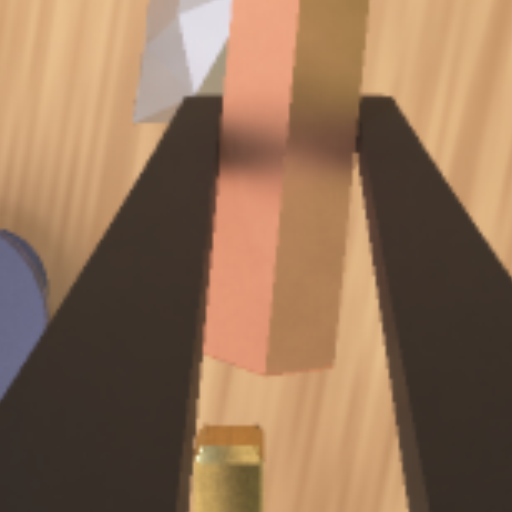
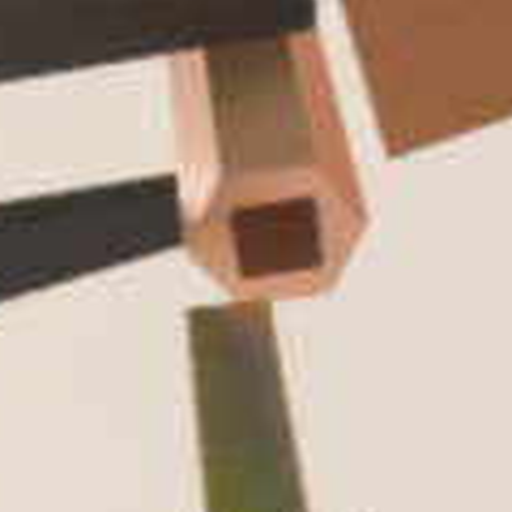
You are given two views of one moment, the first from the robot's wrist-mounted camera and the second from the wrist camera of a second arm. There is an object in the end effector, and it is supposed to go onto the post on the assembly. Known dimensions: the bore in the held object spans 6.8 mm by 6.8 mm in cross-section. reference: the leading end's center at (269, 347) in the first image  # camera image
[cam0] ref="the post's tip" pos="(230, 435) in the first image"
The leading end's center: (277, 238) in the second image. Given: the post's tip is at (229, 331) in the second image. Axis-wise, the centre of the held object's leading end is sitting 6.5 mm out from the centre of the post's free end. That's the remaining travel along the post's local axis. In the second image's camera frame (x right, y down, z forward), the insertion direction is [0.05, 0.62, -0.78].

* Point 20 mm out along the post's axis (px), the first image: (229, 222)
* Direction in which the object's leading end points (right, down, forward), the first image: [-0.09, 0.99, 0.09]
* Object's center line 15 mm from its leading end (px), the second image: (259, 135)
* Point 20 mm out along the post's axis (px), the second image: (211, 203)
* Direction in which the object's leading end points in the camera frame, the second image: [0.05, 0.69, -0.73]
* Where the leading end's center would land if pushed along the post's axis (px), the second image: (286, 283)
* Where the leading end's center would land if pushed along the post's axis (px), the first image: (269, 413)
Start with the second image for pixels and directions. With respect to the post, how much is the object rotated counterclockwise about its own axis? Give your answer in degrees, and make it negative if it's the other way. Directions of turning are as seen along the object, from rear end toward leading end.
-3
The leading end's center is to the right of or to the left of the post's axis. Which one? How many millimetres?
4.8 mm right
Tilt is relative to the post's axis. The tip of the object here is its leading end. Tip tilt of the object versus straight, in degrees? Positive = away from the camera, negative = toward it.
+5°
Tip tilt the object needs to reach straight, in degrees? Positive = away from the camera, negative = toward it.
-5°
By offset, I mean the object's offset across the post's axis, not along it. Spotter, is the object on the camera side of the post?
Yes
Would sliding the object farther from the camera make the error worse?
No
